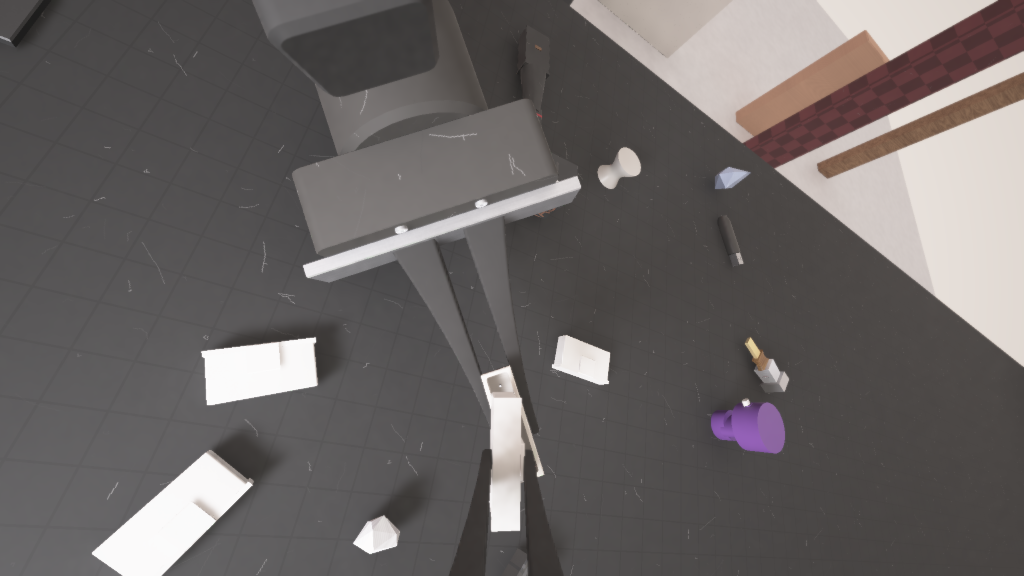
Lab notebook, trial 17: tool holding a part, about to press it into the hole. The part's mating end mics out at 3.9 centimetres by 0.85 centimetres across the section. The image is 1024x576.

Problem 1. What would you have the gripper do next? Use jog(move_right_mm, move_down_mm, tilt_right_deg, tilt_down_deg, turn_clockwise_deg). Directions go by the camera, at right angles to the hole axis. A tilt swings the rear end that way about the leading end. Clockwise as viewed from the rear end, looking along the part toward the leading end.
jog(3.9, -6.9, -5, -2, -19)

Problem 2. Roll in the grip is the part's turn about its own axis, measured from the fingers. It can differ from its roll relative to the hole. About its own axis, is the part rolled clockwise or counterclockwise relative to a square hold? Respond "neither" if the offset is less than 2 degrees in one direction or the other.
neither

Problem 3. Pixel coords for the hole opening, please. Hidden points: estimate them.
x=511, y=424

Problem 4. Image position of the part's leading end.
x=501, y=445

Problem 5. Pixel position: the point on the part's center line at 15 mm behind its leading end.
x=505, y=457

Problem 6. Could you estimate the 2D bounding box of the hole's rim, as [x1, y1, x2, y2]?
[485, 371, 539, 479]

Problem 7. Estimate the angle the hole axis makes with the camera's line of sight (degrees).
9

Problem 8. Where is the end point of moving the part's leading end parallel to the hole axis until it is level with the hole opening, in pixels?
x=501, y=443

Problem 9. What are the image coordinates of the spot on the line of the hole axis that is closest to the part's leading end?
x=512, y=425

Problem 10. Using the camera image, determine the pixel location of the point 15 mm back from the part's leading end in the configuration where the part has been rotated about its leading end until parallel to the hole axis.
x=500, y=455
